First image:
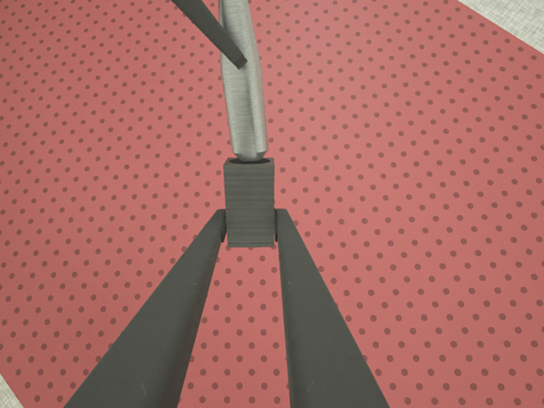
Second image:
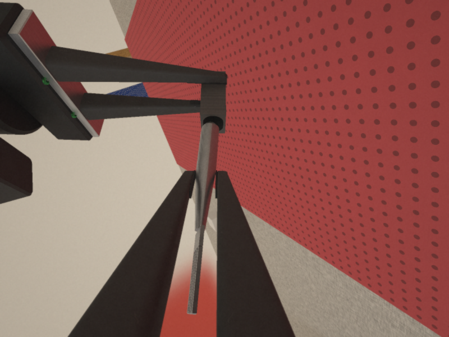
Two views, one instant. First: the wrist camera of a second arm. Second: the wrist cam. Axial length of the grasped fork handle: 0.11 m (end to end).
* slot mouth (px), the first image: x=249, y=160
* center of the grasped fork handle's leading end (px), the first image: x=251, y=159
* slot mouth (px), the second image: x=213, y=124
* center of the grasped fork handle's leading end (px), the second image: x=210, y=126
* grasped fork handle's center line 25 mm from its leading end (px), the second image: x=207, y=156
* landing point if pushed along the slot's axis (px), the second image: x=210, y=125
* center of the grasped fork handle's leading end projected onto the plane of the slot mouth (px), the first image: x=251, y=161
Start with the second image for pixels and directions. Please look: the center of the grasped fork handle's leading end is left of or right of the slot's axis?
left
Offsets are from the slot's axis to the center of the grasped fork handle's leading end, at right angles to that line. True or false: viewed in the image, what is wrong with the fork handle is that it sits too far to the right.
False
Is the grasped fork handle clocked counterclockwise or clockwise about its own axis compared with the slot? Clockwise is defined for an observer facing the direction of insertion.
clockwise
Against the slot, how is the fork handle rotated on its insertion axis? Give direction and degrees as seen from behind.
Clockwise 12°
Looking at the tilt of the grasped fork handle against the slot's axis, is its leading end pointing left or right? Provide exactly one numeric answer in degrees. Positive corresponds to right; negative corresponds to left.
3
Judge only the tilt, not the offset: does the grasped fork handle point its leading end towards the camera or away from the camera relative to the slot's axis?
away
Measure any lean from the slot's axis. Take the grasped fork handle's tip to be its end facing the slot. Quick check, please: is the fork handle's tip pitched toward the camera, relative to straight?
No
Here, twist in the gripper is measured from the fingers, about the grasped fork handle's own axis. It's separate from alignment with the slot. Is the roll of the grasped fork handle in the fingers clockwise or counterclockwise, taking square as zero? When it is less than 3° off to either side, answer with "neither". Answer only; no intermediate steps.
clockwise
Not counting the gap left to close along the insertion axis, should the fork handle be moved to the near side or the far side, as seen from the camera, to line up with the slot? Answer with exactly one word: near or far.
near
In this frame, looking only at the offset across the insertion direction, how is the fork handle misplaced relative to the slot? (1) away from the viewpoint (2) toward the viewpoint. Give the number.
1
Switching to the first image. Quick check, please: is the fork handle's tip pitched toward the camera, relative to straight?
No
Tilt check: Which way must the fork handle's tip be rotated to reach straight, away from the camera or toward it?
The tip must be rotated 3° toward the camera.
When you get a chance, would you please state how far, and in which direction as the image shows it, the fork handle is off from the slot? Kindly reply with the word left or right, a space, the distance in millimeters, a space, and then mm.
right 0.7 mm
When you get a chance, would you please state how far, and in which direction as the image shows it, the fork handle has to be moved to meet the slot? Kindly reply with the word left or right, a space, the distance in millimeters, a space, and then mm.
left 0.7 mm
